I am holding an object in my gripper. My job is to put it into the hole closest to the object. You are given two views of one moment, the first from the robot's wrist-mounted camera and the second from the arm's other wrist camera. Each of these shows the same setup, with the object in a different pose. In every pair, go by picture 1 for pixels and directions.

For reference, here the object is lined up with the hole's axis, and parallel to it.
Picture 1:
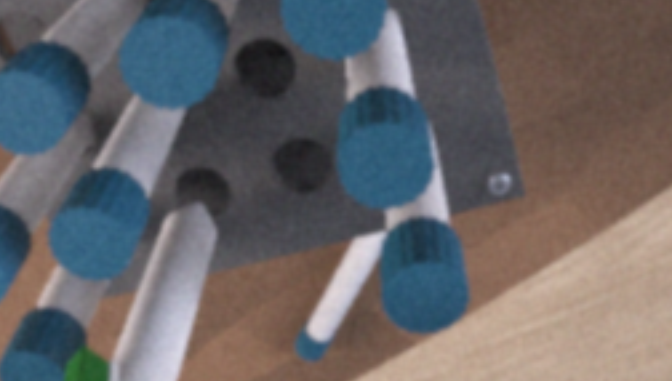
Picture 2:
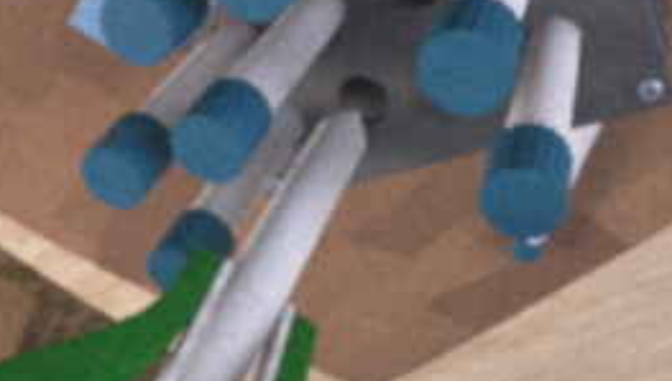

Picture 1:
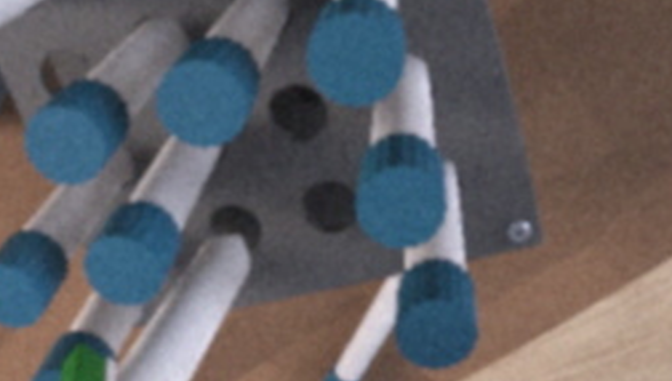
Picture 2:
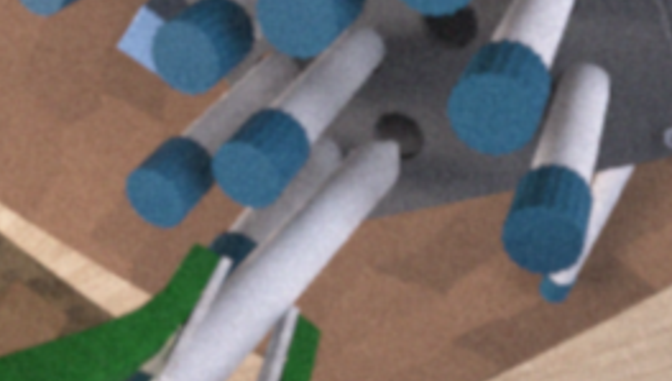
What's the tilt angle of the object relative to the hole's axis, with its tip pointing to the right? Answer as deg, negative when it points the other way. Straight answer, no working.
5

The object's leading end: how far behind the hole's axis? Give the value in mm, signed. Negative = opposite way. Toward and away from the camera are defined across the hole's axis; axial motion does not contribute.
-5

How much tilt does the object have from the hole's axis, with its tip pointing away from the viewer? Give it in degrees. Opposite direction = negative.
2

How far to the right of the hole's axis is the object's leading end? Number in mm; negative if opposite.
1

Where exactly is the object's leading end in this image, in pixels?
(236, 240)

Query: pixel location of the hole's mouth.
(234, 230)

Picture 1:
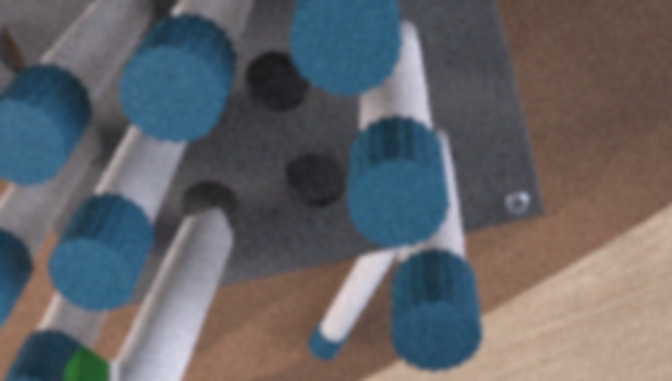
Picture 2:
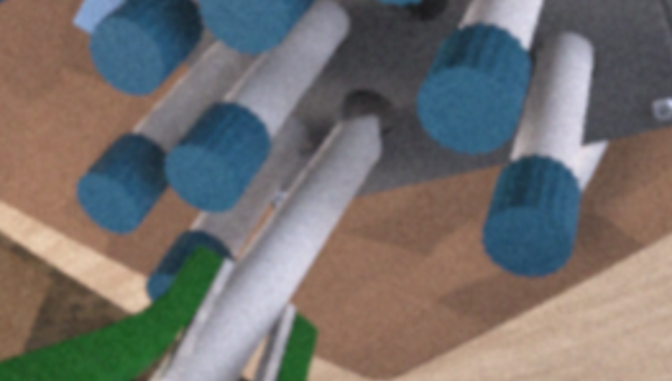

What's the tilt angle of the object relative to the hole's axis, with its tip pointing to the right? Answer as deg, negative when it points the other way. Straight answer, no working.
3

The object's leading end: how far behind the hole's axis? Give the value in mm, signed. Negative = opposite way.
0

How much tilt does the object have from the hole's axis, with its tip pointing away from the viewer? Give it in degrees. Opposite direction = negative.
2

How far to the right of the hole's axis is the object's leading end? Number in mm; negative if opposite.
1

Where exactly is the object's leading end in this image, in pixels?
(216, 213)

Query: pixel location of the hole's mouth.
(211, 206)

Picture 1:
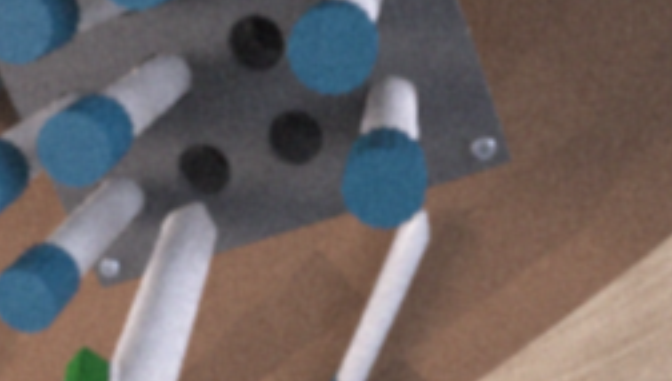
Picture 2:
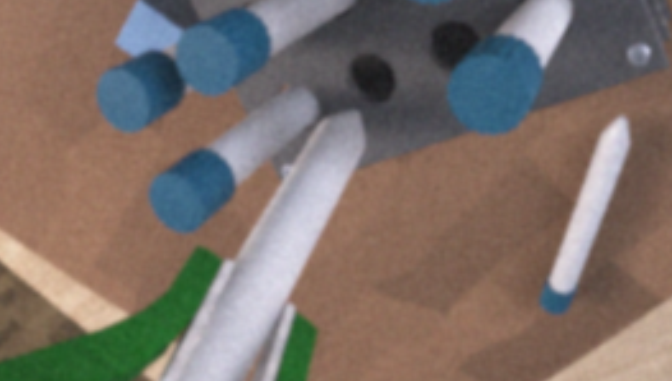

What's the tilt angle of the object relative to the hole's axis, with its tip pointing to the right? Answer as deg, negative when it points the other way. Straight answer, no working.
-5

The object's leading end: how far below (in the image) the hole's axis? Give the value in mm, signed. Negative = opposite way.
2

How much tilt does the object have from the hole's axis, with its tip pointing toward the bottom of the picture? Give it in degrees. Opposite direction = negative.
-9

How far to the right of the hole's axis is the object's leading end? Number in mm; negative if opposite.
3

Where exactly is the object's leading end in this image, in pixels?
(197, 207)

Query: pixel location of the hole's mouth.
(203, 170)

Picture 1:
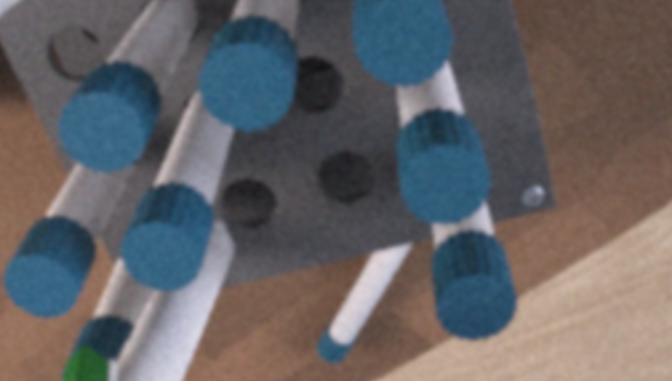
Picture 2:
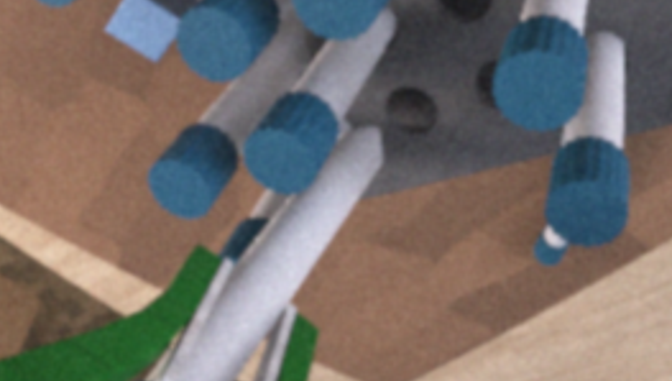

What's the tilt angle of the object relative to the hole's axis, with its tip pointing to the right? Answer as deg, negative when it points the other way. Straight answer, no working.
5

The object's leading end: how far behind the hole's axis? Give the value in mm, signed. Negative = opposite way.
-1

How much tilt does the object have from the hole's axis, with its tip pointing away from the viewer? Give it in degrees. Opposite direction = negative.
3

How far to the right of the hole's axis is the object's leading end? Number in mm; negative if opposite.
-6

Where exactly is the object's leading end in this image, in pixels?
(217, 224)

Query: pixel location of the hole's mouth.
(248, 203)

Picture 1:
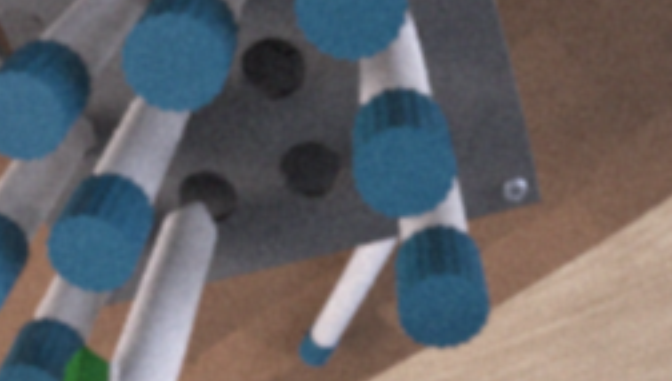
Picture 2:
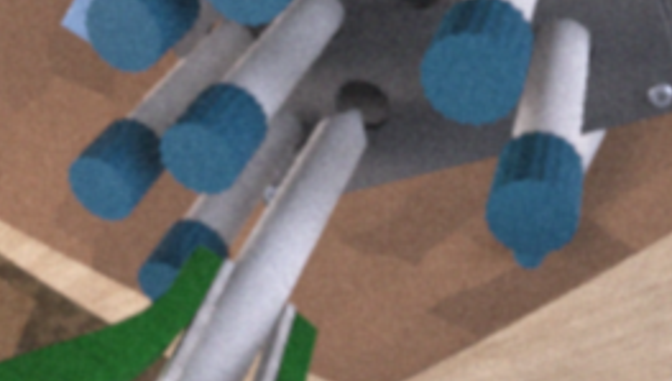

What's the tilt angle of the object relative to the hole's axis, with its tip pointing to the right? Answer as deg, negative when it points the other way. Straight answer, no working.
0

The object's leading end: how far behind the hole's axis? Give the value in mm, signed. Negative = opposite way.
3

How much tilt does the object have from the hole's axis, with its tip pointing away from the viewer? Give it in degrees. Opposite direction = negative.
0

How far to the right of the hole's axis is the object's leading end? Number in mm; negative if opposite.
-1

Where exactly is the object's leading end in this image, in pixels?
(197, 207)

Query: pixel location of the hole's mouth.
(206, 198)
